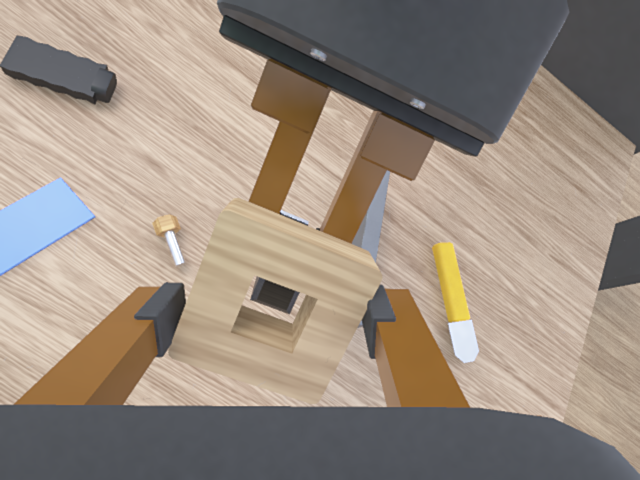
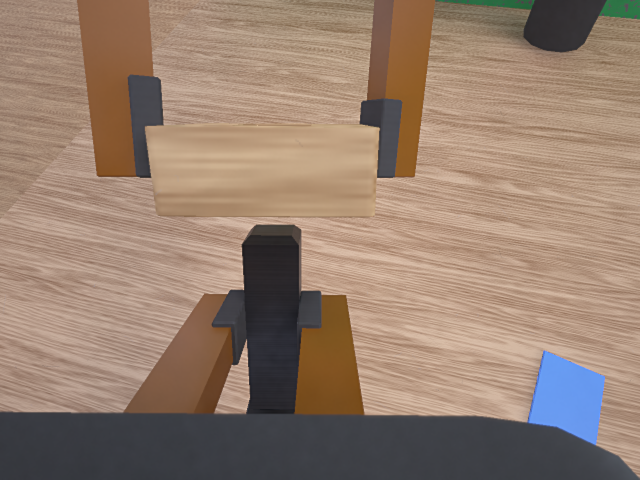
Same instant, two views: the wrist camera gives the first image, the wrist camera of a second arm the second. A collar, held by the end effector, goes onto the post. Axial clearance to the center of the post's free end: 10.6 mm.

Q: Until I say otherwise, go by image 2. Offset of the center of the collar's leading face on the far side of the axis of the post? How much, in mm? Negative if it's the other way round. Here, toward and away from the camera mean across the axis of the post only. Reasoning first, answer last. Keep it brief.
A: Image 2: leading end at (276, 196), post at (273, 229)
Image 1: leading end at (276, 289), post at (277, 291)
Let g be the gap along the axis, d the offset away from image 2's camera, and s the offset to the right in image 2
s ≈ 1.1 mm
In image 2 it looks 8.8 mm out along the axis: 0.96 g + 0.27 d = 8.8
In image 1 it looks -0.5 mm out along the axis: 0.4 g + 0.9 d - 0.14 s = -0.5
Solving: g = 10.6 mm, d = -5.1 mm
Final answer: -5.1
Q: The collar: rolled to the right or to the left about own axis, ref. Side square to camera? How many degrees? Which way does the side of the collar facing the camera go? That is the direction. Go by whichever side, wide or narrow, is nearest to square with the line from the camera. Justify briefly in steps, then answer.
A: Across its leading end, its midline runs from (188, 195) to (364, 196)
Square to the camera, that would run from (185, 197) to (362, 194)
So it's rolled about 6° to the left
Final answer: 6° left
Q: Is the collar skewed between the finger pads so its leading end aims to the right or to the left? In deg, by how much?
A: 3° right
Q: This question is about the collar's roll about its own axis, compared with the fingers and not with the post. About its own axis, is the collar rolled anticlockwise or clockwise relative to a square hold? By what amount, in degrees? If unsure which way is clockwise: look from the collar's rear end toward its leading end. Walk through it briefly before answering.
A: Across its leading end, its midline runs from (188, 195) to (364, 196)
Square in the fingers, that would run from (184, 202) to (354, 190)
So it's rolled about 23° clockwise
Final answer: 23° clockwise
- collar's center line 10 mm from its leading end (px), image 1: (275, 303)
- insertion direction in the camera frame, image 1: [-0.05, -0.30, 0.95]
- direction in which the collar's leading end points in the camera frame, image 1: [-0.06, -0.30, 0.95]
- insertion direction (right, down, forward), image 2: [-0.01, 0.95, 0.32]
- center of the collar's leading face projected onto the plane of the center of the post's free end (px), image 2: (277, 234)
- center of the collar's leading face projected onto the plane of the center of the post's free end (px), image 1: (278, 277)
